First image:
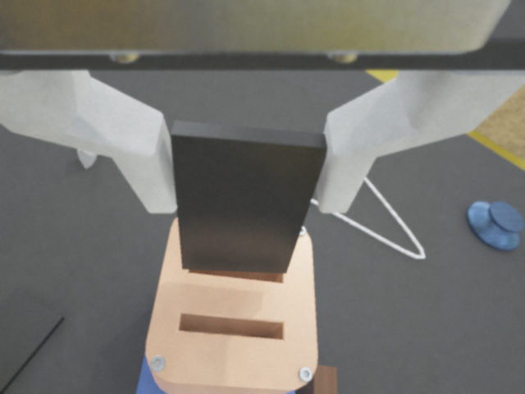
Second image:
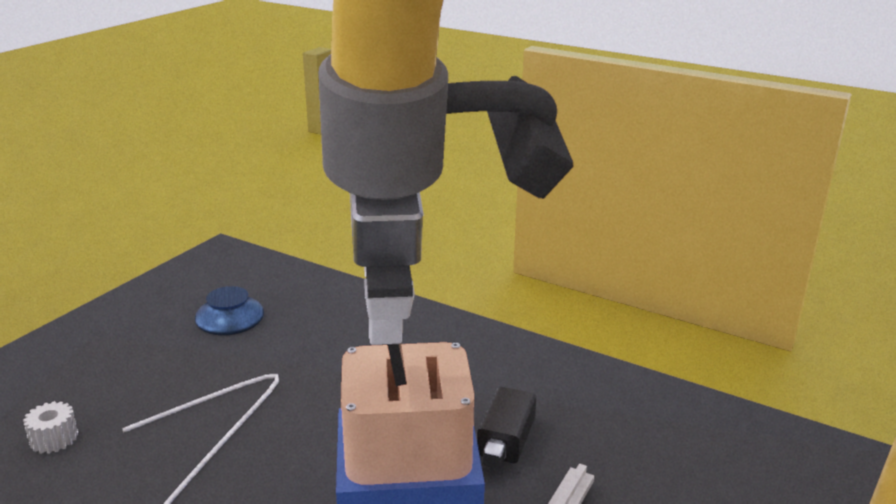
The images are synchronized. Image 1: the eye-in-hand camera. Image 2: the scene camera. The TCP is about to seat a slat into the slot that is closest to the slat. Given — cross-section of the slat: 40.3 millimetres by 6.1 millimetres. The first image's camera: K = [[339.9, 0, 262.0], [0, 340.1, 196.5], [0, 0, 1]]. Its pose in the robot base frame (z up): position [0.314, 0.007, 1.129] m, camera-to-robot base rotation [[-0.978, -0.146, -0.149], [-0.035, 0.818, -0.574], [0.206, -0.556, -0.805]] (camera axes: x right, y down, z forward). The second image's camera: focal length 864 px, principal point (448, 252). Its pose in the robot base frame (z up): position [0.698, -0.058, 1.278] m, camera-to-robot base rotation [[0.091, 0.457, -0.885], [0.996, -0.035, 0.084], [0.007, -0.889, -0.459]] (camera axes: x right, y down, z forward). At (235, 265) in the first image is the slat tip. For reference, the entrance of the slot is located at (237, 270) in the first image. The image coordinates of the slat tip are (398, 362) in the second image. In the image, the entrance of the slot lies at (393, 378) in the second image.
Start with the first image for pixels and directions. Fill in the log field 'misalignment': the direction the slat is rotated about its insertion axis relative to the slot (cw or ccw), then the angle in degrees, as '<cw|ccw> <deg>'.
ccw 2.1
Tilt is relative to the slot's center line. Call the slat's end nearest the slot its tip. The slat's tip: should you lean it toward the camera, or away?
away
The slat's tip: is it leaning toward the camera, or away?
toward
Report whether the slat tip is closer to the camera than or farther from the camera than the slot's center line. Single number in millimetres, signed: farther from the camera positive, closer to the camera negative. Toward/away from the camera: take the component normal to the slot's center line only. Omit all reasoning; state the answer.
-3.6
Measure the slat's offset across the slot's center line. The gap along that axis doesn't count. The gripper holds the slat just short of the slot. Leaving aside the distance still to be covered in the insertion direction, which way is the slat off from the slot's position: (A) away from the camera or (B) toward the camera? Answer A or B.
B
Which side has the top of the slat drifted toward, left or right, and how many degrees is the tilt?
Left, 6.8°
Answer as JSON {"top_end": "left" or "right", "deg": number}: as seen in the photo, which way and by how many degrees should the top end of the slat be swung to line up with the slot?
{"top_end": "right", "deg": 6.8}
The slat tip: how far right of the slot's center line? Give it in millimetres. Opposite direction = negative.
-1.5
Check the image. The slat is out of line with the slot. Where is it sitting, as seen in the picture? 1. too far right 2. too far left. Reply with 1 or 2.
2
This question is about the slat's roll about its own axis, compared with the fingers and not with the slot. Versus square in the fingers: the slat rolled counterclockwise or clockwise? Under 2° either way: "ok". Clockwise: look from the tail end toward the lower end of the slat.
ok
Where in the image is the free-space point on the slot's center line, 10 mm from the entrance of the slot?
(240, 261)
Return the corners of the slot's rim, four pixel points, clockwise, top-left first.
(190, 257), (283, 268), (283, 282), (187, 272)
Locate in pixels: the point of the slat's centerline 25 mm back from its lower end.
(240, 225)
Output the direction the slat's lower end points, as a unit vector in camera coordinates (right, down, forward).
[-0.12, 0.68, 0.72]
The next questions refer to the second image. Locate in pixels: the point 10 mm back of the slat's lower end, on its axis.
(395, 348)
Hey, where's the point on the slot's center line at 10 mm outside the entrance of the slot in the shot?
(392, 363)
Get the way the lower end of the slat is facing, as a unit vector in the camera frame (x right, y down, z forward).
[0.13, 0.83, 0.54]
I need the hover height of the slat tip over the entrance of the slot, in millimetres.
12.6
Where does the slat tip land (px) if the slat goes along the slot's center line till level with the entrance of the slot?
(398, 380)
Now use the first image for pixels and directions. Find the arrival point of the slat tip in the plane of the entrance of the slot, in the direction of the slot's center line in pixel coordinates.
(231, 276)
